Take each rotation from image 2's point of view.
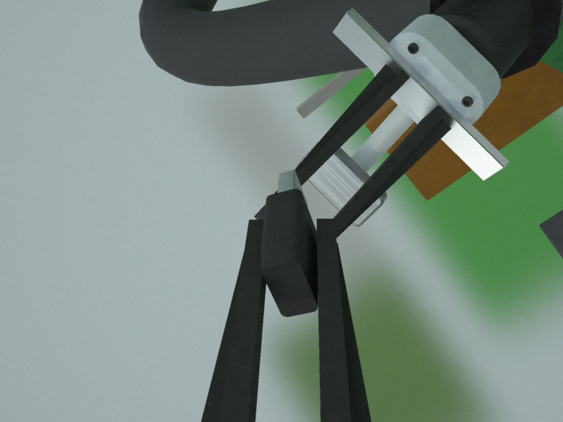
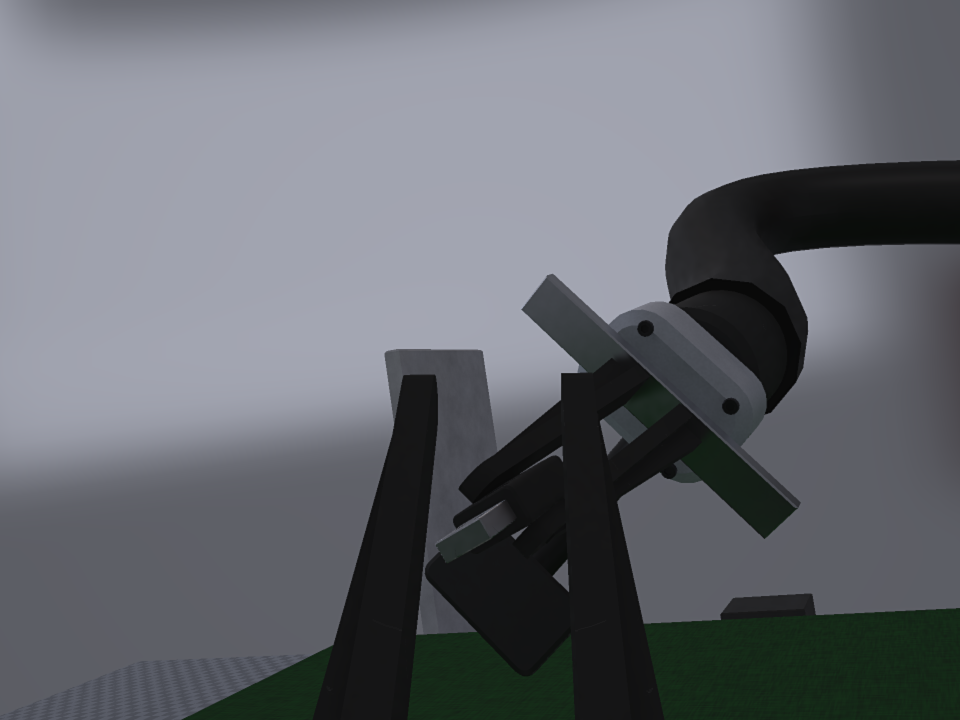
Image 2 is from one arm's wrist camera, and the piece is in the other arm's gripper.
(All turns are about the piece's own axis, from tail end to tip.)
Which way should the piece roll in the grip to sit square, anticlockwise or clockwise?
Anticlockwise
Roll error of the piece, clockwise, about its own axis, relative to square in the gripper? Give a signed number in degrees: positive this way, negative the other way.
15.9
